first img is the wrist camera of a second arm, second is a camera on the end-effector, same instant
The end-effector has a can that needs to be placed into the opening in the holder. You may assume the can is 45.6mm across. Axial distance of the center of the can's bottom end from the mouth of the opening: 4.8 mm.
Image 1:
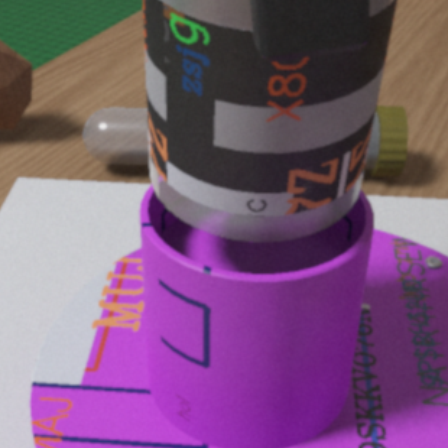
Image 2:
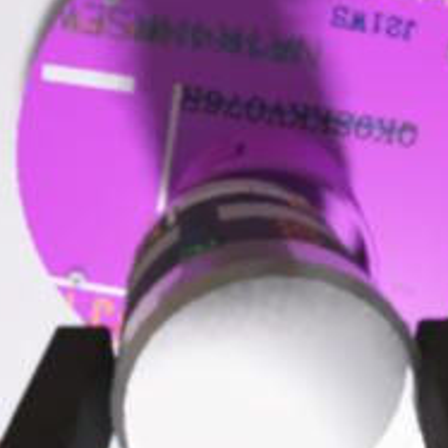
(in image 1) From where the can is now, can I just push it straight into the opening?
Not yet. Swing the can's back end 7.7 deg away from the viewer, pivoting on its leading end. Shift the can 0.0007 m to the right and 0.0046 m toward the viewer. Then guide it straight in.
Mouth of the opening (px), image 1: [256, 206]
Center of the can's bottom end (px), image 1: [254, 176]
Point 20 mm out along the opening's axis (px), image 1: [260, 124]
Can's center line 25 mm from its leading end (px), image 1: [262, 77]
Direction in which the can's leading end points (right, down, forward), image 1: [-0.02, 0.73, 0.68]
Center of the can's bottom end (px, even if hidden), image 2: [237, 284]
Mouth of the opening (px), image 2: [260, 277]
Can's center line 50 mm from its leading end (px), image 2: [266, 389]
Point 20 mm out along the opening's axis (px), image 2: [258, 310]
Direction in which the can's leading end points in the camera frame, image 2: [-0.15, -0.21, 0.97]
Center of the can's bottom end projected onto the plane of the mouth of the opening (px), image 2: [238, 277]
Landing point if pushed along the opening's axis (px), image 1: [253, 195]
